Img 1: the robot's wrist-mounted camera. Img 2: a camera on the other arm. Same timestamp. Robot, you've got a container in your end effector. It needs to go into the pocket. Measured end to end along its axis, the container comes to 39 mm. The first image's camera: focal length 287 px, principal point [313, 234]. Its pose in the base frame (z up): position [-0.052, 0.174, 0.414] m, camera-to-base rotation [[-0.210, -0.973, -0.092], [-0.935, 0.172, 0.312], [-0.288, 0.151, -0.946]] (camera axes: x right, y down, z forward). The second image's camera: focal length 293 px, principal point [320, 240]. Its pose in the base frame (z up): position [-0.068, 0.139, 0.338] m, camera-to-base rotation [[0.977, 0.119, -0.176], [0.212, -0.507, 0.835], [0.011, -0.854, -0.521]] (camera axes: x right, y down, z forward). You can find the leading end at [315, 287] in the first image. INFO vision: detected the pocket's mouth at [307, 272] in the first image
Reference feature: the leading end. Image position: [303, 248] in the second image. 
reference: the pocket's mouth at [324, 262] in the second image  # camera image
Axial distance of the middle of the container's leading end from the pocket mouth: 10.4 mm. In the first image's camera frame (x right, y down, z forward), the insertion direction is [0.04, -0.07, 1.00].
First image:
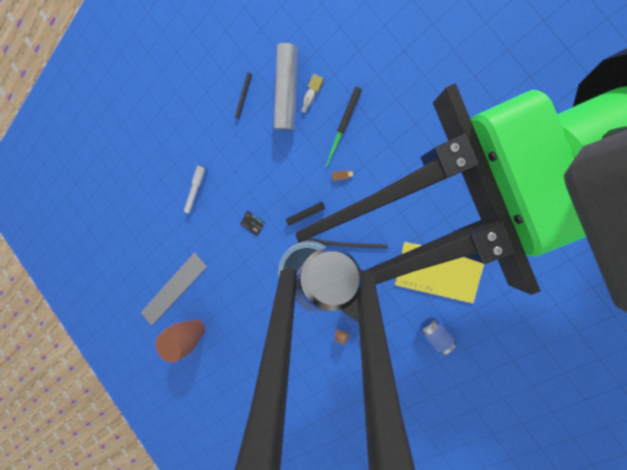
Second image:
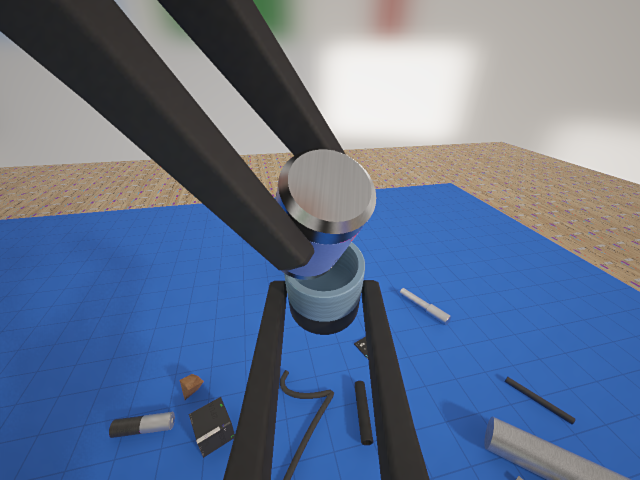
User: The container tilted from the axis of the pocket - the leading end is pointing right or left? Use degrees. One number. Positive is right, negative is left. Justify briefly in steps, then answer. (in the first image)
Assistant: Leading end at [315, 287]
30 mm back along its center line: [328, 280]
If it were straight, that would be at [313, 306]
The difference has a component of 14.7 px right
At about 2.49 px/mm, that's 14.7 / 2.49 = 5.9 mm
Its back end leans asin(5.9 / 30) = 11° that way, so its leading end points left
Answer: -11

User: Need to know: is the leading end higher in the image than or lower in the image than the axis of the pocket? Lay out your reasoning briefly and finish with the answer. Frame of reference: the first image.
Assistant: Leading end at [315, 287], pocket at [307, 272]
Gap along the axis ≈ 10.4 mm
Pushed straight in, it lands at [316, 282]
Its miss has a component of 10.6 px down in the image
Scale that way ≈ 1.83 px/mm
Offset = 10.6 / 1.83 = 5.8 mm
Answer: Lower

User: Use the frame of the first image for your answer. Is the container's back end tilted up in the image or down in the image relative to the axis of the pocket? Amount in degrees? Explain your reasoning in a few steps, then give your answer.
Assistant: Leading end at [315, 287]
30 mm back along its center line: [328, 280]
If it were straight, that would be at [313, 306]
The difference has a component of 24.5 px up in the image
At about 2.45 px/mm, that's 24.5 / 2.45 = 10.0 mm
Its back end leans asin(10.0 / 30) = 19° that way, so its leading end points down in the image
Answer: 19° up
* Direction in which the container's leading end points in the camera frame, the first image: [-0.16, 0.27, 0.95]
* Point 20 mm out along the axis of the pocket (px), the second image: [323, 224]
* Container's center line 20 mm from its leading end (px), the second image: [314, 222]
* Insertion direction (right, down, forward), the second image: [0.01, 0.69, 0.73]
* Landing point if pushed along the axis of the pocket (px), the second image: [304, 266]

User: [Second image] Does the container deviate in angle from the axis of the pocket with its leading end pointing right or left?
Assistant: Left
